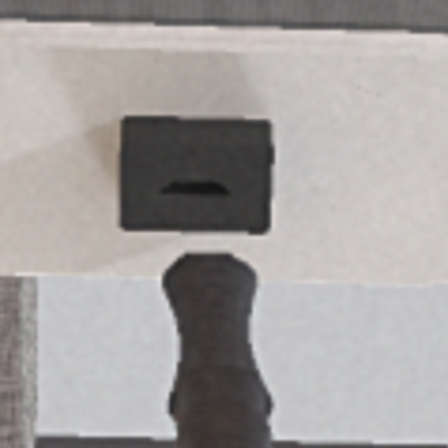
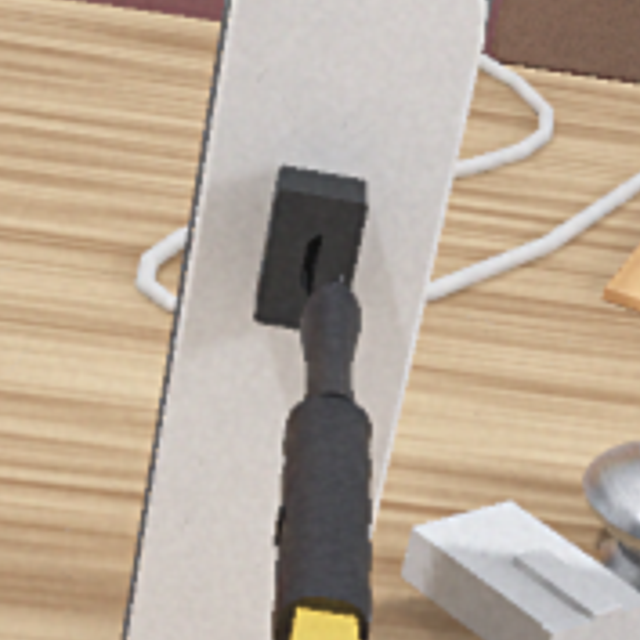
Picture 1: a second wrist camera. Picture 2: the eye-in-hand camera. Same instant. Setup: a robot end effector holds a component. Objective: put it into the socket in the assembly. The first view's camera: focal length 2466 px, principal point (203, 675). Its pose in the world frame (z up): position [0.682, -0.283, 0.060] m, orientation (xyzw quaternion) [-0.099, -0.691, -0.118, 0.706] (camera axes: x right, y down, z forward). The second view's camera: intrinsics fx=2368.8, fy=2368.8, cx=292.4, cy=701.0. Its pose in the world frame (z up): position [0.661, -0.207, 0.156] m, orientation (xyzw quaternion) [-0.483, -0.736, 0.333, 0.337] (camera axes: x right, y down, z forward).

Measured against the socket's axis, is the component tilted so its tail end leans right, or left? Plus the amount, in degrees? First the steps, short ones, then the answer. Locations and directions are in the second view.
Tip at (331, 303)
50 mm back along its center line: (323, 561)
If it were straight, that would be at (327, 577)
The difference has a component of 4.1 px left
At about 13.18 px/mm, that's 4.1 / 13.18 = 0.3 mm
Its tail end leans asin(0.3 / 50) = 0° that way
Answer: 0 degrees
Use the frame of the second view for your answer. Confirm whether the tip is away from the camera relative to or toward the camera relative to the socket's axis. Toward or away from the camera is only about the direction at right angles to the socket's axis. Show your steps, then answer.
The second view: tip at (331, 303), socket at (310, 264)
The first view: tip at (207, 257), socket at (195, 188)
Let g be the gap along the axis, d the offset away from the second view's camera, and s the offset to the right in the second view
s ≈ 2.1 mm
In the second view it looks 3.5 mm out along the axis: 0.4 g + 0.92 d - 0.01 s = 3.5
In the first view it looks 1.0 mm across the axis (right is positive): -0.99 d + 0.12 s = 1.0
Solving: g = 10.5 mm, d = -0.8 mm
Answer: Toward
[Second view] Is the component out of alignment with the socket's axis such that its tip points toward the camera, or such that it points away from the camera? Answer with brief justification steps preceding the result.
Tip at (331, 303)
50 mm back along its center line: (323, 561)
If it were straight, that would be at (327, 577)
The difference has a component of 16.1 px toward the camera
At about 11.37 px/mm, that's 16.1 / 11.37 = 1.4 mm
Its tail end leans asin(1.4 / 50) = 2° that way, so its tip points away from the camera
Answer: Away
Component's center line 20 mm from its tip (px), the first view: (216, 357)
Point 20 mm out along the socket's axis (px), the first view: (196, 281)
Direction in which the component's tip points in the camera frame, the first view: [-0.03, -0.56, 0.83]
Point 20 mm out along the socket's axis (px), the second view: (307, 353)
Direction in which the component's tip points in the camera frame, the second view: [0.03, -0.53, 0.85]
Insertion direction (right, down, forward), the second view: [0.02, -0.56, 0.83]
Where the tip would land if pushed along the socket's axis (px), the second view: (331, 257)
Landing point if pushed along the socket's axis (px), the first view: (206, 208)
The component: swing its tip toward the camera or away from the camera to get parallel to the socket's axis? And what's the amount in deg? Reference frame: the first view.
1 degree toward
